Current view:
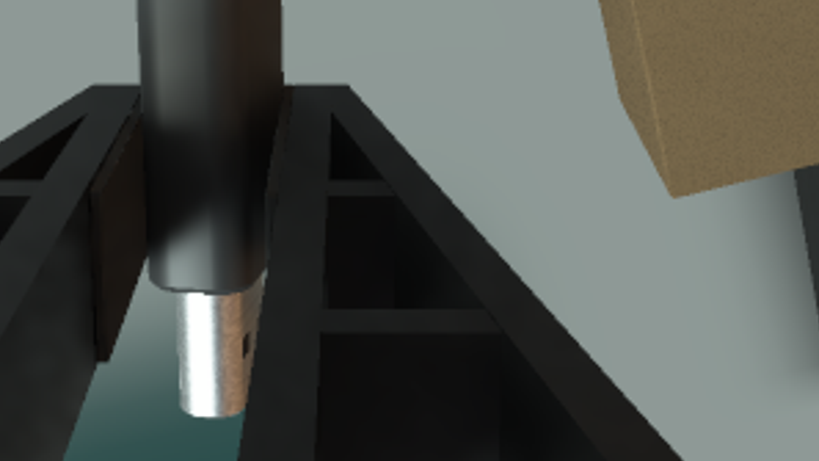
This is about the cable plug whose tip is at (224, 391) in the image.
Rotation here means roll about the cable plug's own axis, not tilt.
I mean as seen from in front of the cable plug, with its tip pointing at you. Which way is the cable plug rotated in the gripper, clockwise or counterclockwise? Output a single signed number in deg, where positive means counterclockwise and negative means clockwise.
13
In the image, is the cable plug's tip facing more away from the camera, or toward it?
Away
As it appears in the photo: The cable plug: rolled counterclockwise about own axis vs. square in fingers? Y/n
No
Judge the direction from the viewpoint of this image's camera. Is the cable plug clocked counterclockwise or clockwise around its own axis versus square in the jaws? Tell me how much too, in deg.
13° clockwise
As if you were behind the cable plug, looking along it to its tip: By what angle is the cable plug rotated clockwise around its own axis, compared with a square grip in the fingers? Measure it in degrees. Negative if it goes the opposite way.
13
